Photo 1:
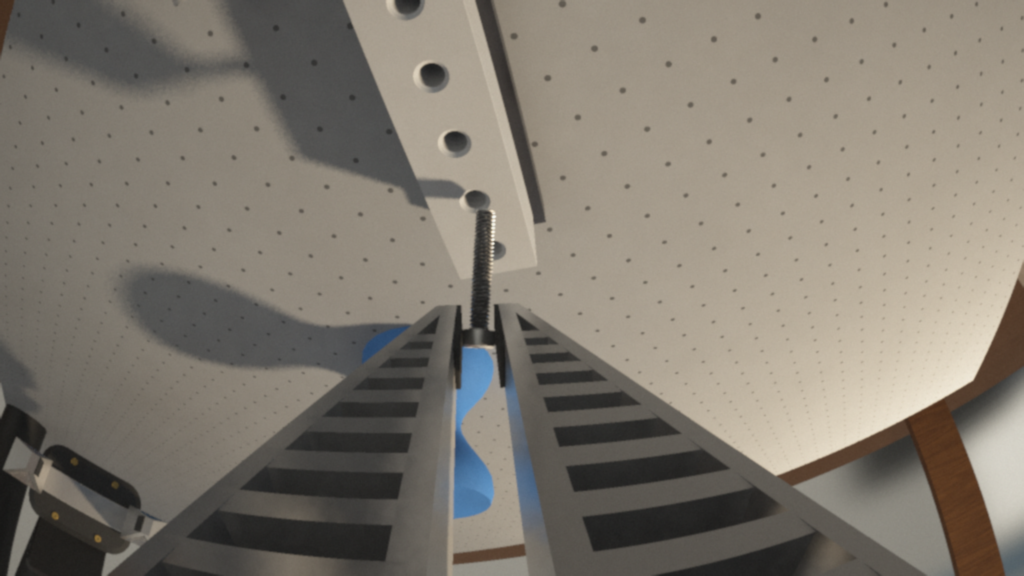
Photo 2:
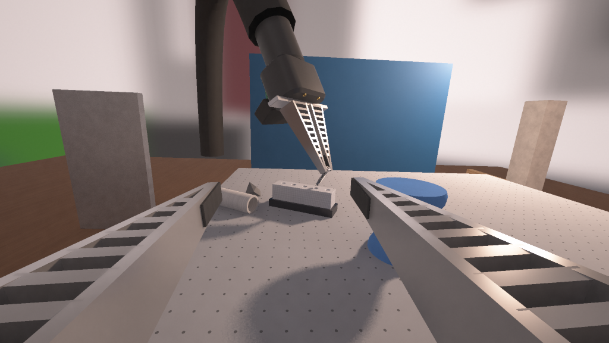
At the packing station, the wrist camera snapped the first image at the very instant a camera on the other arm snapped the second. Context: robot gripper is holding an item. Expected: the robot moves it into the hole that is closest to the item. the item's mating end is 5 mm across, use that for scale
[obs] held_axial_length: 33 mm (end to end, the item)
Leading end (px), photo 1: (485, 211)
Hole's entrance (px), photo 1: (474, 201)
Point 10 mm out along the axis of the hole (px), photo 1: (473, 226)
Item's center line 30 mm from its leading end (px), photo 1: (478, 333)
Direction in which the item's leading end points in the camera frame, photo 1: [0.04, -0.98, 0.17]
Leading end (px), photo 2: (316, 184)
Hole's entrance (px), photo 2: (315, 188)
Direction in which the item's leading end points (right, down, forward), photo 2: [-0.44, 0.71, 0.54]
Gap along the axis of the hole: 4 mm
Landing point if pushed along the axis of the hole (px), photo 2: (316, 187)
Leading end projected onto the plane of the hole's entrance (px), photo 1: (486, 200)

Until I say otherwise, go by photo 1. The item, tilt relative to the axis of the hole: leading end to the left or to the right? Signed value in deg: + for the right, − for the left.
1

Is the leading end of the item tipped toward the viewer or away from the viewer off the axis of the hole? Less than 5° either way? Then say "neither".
Toward

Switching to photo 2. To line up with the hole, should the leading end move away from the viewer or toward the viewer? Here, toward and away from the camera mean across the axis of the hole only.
Toward
